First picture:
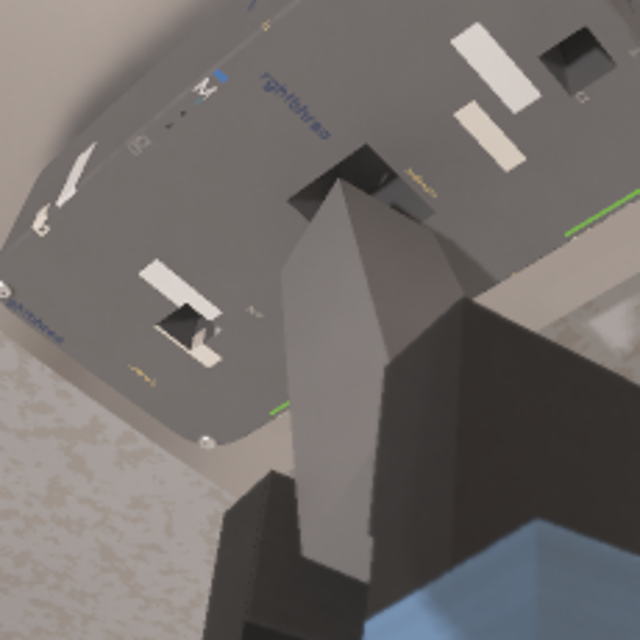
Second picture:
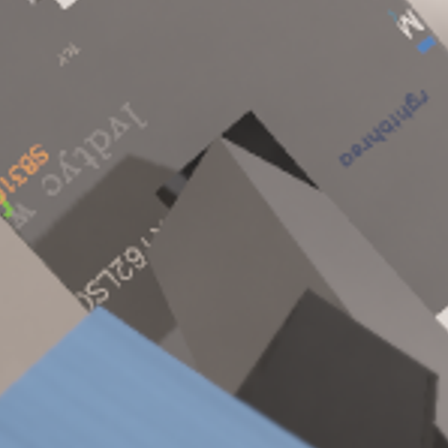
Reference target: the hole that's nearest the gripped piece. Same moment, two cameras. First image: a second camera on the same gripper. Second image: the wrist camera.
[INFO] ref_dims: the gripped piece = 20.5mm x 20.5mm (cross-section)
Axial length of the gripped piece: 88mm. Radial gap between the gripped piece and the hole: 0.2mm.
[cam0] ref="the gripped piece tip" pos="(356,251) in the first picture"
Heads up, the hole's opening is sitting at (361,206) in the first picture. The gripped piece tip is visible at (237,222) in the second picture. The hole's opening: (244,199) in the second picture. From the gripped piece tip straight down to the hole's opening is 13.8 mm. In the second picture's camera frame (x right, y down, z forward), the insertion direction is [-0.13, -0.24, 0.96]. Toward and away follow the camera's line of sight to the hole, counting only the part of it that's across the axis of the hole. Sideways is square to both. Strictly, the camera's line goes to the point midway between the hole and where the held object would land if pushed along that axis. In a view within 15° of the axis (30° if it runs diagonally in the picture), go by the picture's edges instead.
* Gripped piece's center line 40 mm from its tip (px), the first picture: (380,339)
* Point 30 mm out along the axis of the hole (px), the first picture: (351,310)
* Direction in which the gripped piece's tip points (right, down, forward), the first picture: [-0.24, -0.35, 0.91]
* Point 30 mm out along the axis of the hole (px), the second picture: (227,254)
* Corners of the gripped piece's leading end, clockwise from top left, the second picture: (217,134), (327,194), (256,304), (144,251)
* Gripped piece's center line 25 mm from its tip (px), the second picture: (287,298)
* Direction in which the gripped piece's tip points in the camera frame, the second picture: [-0.45, -0.37, 0.81]
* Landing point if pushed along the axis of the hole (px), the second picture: (244,199)
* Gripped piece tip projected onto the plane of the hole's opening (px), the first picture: (361,206)
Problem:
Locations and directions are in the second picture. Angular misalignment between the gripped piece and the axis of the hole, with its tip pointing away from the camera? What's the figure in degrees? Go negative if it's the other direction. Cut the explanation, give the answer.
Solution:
-2.4
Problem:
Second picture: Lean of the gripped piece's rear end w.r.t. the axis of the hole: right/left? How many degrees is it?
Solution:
Right, 21.4°
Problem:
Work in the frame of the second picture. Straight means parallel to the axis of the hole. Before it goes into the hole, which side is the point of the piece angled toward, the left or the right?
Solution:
It's angled toward the left.
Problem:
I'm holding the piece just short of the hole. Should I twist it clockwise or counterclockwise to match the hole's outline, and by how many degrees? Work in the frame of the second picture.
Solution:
Clockwise, 16.0 degrees.
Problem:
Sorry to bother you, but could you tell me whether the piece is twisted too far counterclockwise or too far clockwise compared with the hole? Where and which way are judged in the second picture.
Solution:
Counterclockwise
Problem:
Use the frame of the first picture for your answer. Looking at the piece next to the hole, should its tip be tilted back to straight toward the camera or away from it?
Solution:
Its tip should be tilted back toward the camera.
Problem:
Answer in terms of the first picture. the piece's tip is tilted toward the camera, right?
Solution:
no
